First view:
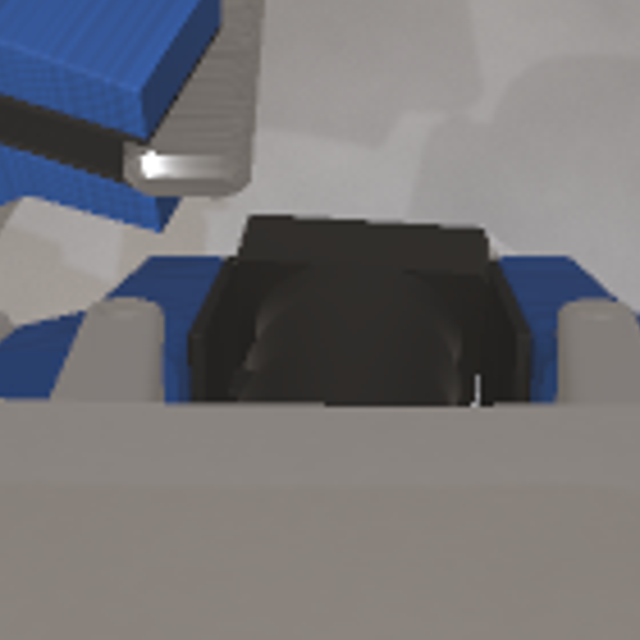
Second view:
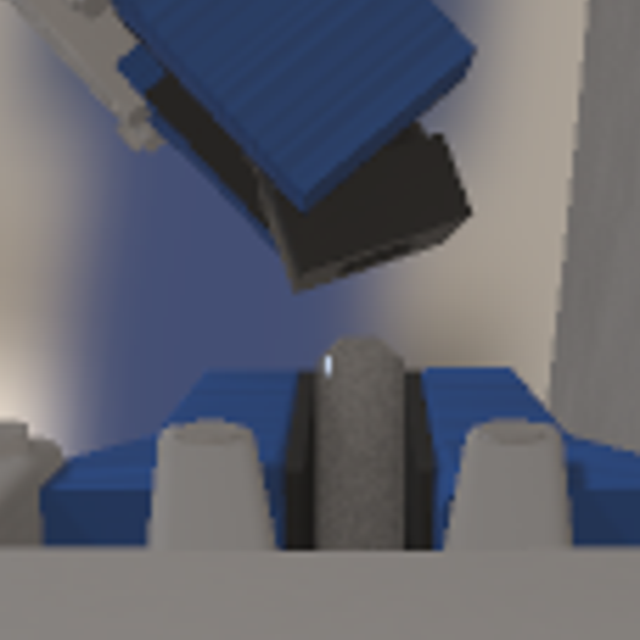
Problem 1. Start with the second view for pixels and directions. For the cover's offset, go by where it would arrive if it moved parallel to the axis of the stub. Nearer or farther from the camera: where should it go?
nearer
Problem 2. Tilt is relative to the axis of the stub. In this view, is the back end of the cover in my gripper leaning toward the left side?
Yes
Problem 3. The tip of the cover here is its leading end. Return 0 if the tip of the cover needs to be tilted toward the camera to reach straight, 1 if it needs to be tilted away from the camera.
0
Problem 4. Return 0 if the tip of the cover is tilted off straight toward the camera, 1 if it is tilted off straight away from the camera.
1
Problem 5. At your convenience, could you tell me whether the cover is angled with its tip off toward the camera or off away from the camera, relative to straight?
Away
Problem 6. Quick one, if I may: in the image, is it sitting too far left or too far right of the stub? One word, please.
right
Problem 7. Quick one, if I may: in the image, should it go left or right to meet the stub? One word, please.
left
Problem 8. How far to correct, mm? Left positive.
1.8 mm
